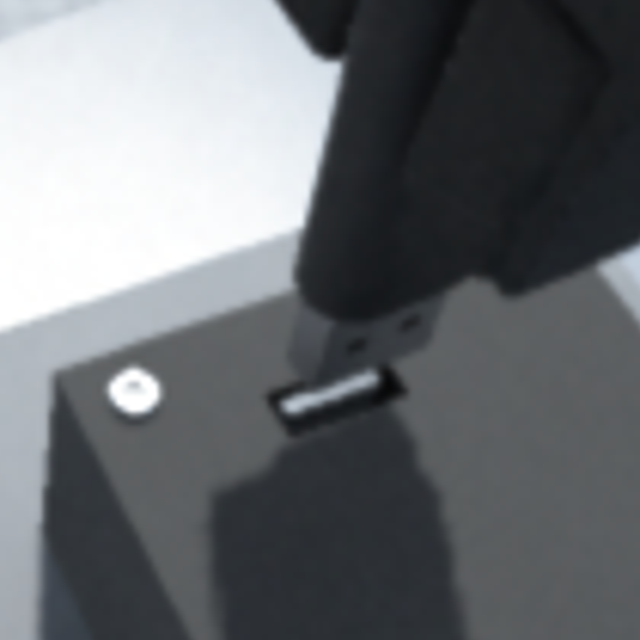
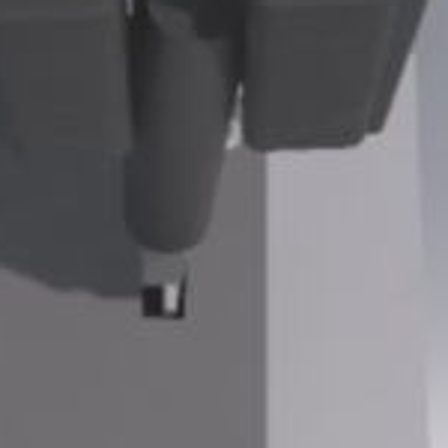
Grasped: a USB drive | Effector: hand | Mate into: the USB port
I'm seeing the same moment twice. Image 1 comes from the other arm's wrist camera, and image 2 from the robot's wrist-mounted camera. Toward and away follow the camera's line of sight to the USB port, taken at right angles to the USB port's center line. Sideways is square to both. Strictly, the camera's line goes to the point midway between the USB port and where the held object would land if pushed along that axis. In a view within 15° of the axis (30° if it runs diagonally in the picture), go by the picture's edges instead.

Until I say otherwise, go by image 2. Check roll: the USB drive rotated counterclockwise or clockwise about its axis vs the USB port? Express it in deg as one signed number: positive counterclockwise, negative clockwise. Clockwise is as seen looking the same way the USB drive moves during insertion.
+3
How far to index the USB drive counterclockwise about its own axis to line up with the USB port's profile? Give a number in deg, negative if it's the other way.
-3
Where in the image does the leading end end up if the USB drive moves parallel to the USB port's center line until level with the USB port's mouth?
(156,265)
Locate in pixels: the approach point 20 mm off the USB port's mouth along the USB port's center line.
(175,191)
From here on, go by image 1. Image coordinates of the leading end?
(356,352)
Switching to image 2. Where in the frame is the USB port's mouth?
(164,268)
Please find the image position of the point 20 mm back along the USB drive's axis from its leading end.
(171,145)
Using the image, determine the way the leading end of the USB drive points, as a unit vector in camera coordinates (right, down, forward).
[-0.02, 0.31, 0.95]
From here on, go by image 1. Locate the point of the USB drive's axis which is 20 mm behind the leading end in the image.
(403,204)
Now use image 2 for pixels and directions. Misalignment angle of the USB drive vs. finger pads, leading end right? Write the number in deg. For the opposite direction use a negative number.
-5
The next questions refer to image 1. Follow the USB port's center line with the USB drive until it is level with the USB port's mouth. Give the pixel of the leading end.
(339,403)
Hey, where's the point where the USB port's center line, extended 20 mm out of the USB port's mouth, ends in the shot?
(383,258)
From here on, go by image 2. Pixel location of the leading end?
(160,236)
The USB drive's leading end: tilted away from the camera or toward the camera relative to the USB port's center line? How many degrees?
1 degree toward
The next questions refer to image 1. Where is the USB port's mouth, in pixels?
(336,394)
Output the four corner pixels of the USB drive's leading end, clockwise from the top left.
(284,357), (400,309), (428,347), (311,397)
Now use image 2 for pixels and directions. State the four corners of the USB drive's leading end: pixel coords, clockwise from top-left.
(138,187), (179,187), (181,286), (140,286)
